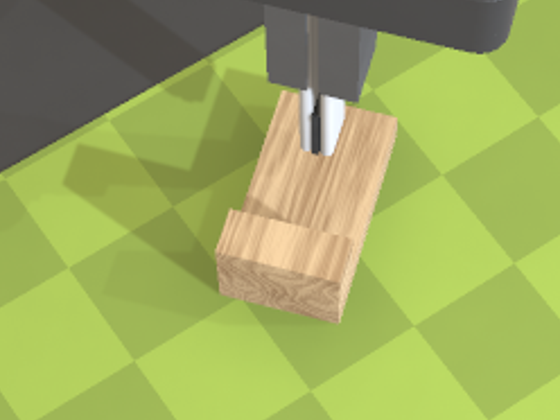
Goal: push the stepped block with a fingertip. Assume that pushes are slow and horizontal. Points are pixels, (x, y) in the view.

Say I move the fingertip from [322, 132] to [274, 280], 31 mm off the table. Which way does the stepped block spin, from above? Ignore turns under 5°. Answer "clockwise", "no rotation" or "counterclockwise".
no rotation
